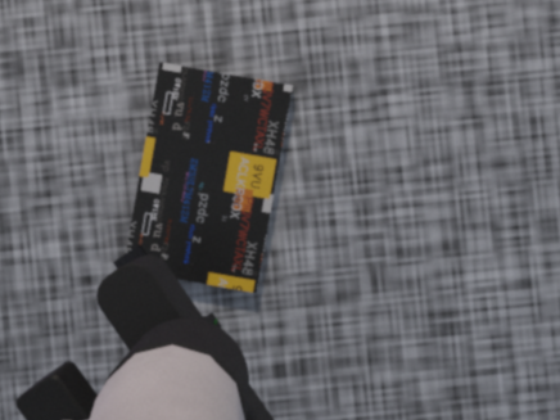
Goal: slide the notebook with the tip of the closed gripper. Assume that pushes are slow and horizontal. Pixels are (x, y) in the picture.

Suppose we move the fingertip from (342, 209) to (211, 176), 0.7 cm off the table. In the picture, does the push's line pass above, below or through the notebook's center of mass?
Through it

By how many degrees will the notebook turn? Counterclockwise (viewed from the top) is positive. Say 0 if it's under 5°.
0
